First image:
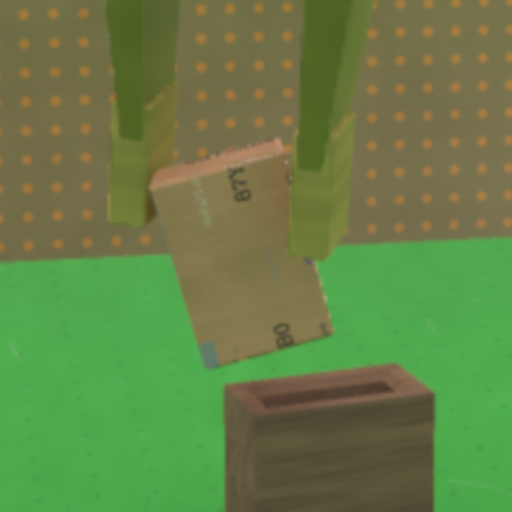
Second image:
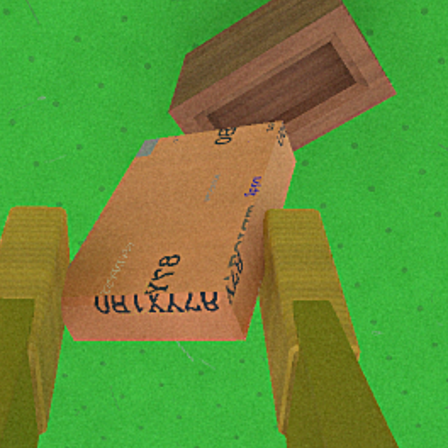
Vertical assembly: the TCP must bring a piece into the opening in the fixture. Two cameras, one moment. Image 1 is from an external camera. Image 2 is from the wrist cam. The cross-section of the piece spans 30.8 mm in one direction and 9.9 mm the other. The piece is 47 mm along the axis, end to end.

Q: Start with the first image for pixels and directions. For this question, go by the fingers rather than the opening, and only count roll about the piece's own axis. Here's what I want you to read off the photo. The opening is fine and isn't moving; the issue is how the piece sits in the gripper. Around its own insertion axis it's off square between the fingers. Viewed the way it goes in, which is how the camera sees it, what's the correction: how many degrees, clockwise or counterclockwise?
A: 22 degrees clockwise

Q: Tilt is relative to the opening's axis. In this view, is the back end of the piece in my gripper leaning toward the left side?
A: Yes

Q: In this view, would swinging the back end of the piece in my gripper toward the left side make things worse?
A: Yes

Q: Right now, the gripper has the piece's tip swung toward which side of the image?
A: Right

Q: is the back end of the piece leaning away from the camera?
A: no

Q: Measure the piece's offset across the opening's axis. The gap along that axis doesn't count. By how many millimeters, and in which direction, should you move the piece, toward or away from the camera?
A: 3 mm away from the camera

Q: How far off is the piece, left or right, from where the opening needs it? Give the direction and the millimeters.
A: 14 mm left

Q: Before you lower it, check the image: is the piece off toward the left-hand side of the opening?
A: Yes

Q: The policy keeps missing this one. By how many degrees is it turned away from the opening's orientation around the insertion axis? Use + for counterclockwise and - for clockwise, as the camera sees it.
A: -16°

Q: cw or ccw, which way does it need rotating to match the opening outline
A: ccw

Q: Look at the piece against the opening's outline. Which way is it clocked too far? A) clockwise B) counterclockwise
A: A
